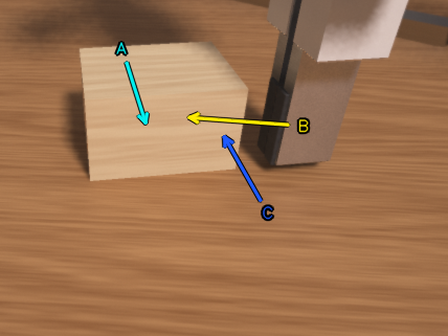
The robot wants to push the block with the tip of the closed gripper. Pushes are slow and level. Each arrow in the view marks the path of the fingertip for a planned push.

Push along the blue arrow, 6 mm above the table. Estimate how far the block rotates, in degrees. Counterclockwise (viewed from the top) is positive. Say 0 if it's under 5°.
25
